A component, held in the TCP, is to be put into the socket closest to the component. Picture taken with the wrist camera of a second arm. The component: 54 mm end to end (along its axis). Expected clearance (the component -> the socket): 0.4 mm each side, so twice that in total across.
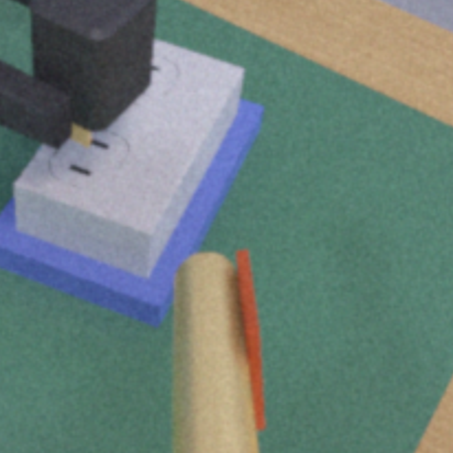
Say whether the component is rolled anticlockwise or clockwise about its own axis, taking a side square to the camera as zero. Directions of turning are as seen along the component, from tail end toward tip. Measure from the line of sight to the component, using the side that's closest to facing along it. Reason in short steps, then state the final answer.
Across its tip, its midline runs from [84, 126] to [101, 135]
Square to the camera, that would run from [82, 130] to [103, 131]
So it's rolled about 34° clockwise
Answer: Clockwise
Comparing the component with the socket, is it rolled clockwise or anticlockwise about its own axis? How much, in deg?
Clockwise, 9°
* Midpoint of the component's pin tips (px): [92, 131]
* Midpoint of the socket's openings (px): [89, 156]
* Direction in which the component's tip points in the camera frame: [-0.12, 0.71, 0.69]
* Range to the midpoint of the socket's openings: 32.4 cm
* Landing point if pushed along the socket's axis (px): [92, 156]
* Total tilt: 0°
